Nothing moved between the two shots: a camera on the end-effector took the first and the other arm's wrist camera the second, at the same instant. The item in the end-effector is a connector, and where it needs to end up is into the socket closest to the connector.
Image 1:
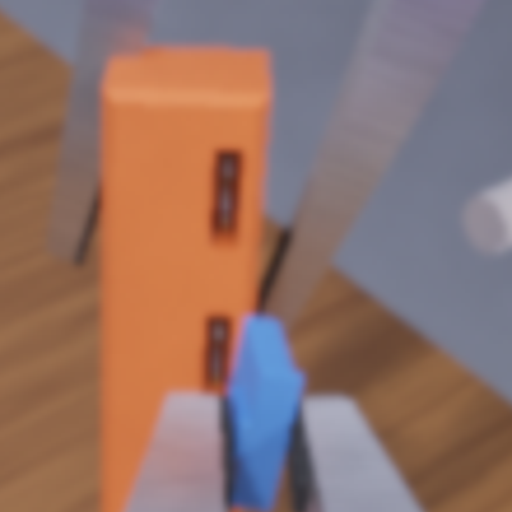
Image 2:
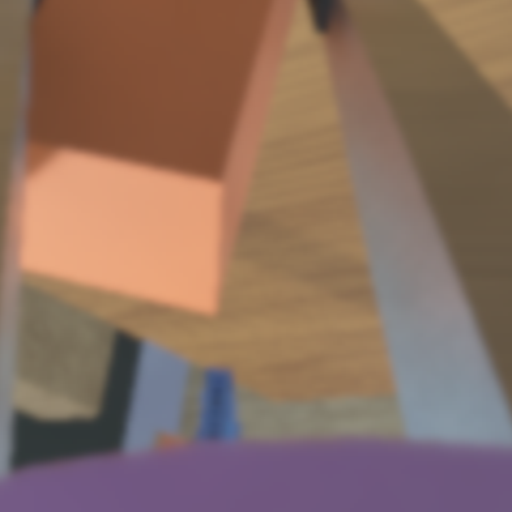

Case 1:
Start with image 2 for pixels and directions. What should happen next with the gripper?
Tilt the connector's back end 5° left and 4° to the far side, pivoting on its leading end. Roll it 8° counterclockwise, as seen from its back end. Move the connector 4 mm left and 1 mm to the near side. Then guide it straight in.

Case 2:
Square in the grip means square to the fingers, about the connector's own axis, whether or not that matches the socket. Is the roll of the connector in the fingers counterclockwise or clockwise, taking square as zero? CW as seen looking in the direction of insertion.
clockwise
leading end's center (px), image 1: (248, 375)
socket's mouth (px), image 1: (226, 199)
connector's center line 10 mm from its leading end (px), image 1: (257, 411)
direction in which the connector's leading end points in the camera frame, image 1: [-0.04, -0.51, 0.86]
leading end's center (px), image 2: (215, 413)
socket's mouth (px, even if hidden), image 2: (198, 196)
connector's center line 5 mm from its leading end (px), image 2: (217, 430)
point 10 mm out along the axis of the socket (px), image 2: (197, 242)
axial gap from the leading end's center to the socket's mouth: 57 mm
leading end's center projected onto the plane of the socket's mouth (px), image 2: (227, 189)
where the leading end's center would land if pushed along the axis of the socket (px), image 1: (245, 211)

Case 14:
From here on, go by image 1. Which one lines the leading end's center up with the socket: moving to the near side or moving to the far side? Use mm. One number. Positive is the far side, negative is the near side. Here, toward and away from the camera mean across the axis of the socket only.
-2

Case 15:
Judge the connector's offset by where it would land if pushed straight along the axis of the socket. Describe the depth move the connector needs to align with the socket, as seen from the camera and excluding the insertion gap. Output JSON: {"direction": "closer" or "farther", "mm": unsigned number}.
{"direction": "closer", "mm": 2}

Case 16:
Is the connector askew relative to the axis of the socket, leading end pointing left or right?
left

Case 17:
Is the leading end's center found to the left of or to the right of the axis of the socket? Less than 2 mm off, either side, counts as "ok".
right

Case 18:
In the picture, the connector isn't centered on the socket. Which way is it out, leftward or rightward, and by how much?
Rightward, 3 mm
